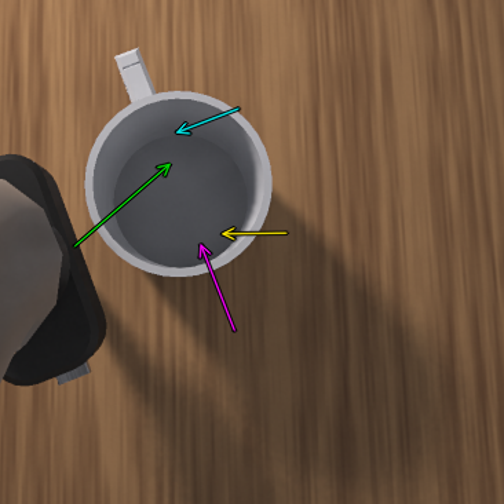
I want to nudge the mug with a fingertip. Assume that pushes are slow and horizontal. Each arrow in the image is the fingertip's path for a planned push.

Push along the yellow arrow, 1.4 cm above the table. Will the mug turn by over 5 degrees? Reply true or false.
true
